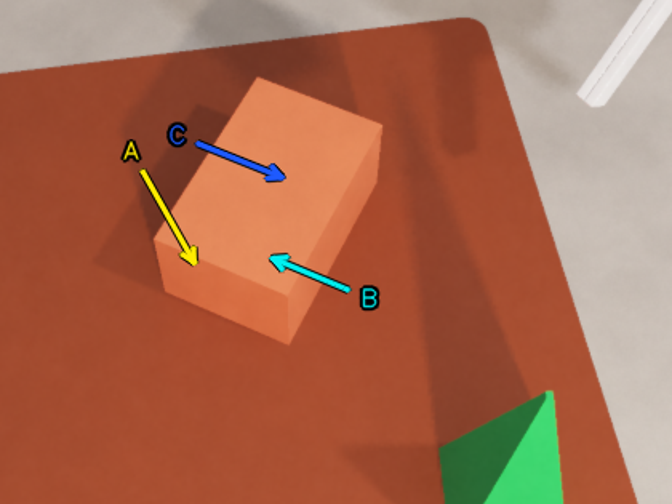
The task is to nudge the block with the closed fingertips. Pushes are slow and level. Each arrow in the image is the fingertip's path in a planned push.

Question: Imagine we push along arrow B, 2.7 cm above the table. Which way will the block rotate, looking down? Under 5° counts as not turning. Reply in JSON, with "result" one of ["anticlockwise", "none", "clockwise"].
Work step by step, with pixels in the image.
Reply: The push goes from (347, 289) to (272, 258).
In the image, it goes mostly left.
The center of mass is at (272, 208).
The push's line passes below the center of mass.
Pushing left, below the center of mass, turns it clockwise.
Answer: {"result": "clockwise"}
